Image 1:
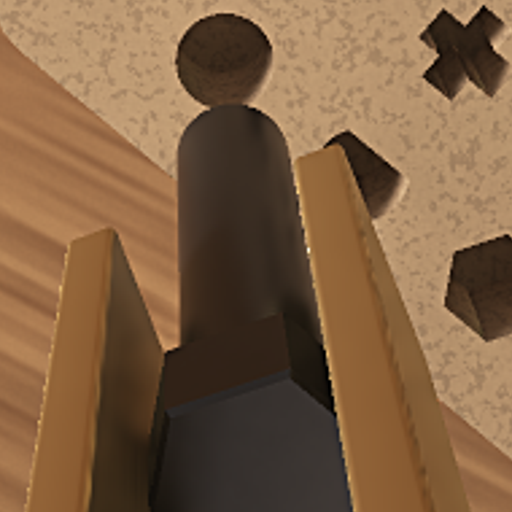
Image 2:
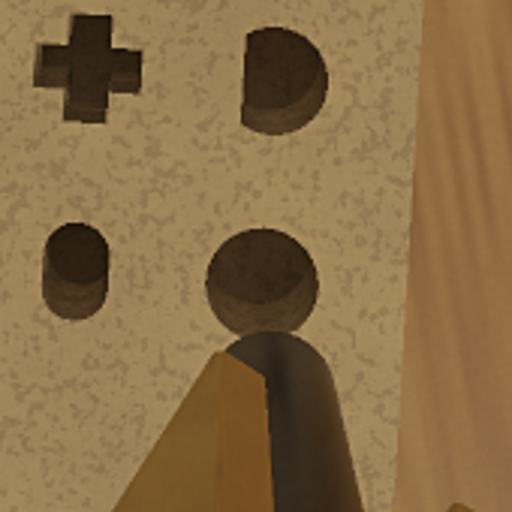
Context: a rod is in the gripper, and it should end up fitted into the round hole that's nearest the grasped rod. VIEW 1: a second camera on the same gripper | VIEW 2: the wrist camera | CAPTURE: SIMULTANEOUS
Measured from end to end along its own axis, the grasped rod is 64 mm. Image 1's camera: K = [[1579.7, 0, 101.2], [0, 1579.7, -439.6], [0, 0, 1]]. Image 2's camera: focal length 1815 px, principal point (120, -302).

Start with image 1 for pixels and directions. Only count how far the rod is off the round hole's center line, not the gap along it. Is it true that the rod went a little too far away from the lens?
No
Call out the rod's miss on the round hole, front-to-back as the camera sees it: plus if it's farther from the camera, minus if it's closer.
-1.0 mm
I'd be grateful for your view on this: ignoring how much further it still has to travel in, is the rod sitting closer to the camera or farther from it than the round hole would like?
closer
